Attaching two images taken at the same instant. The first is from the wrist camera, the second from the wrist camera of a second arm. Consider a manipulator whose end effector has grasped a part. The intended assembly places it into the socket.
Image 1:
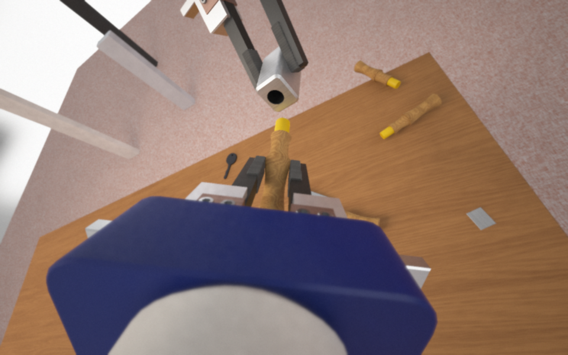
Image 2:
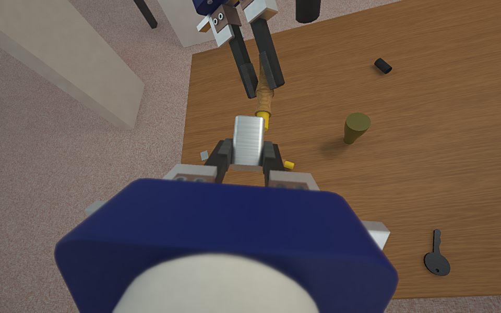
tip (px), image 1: (283, 122)
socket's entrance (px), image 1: (275, 97)
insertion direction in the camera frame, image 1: [0.10, -0.85, 0.52]
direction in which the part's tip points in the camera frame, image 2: [-0.09, 0.96, -0.27]
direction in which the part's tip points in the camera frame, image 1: [0.09, -0.87, 0.49]
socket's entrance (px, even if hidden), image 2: (252, 122)
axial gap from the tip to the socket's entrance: 3.0 mm
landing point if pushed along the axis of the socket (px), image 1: (283, 120)

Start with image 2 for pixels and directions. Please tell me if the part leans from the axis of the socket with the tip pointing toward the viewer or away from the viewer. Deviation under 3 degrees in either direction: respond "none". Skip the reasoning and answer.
none

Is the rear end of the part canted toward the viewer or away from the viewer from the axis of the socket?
away
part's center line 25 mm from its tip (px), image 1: (279, 147)

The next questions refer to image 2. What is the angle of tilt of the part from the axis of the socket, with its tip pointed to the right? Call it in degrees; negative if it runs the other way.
-1

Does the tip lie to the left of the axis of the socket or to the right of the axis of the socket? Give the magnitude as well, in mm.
right, 8.9 mm

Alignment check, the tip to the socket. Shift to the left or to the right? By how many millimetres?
left, 8.9 mm
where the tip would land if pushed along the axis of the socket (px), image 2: (261, 132)

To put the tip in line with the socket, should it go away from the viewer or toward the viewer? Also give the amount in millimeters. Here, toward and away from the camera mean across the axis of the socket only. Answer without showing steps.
toward, 20.4 mm

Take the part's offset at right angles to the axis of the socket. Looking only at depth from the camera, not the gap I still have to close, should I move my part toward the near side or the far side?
Toward the near side.
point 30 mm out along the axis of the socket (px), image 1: (270, 126)
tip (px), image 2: (261, 129)
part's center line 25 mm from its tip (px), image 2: (263, 105)
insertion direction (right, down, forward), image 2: [-0.07, 0.97, -0.24]

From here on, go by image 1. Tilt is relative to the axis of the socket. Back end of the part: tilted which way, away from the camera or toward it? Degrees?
Away from the camera, 2°

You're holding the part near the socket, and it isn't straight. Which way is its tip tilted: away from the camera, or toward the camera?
toward

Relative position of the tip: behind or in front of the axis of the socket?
behind

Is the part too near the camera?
No
